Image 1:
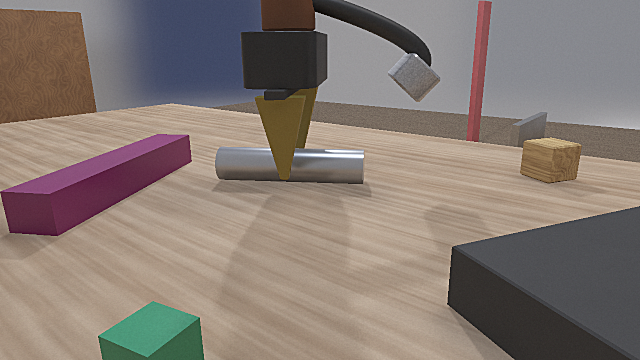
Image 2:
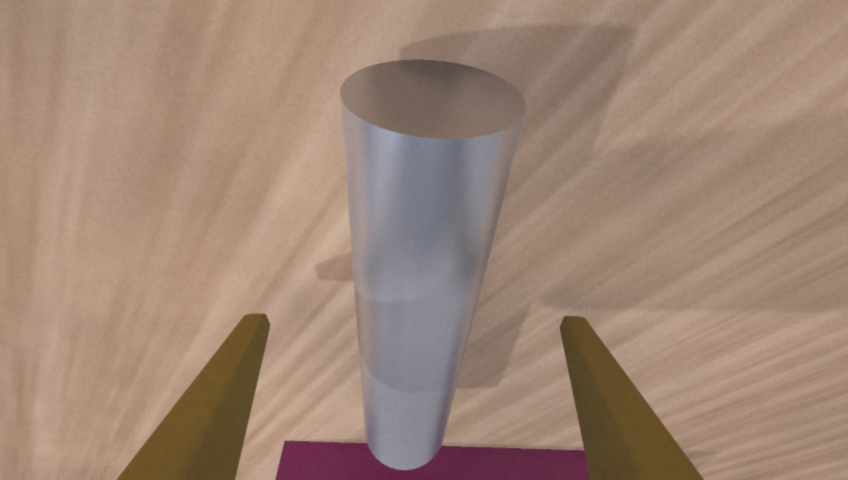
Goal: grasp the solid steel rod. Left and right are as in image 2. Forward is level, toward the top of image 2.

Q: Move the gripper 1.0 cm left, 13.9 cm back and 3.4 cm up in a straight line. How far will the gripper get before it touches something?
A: All the way
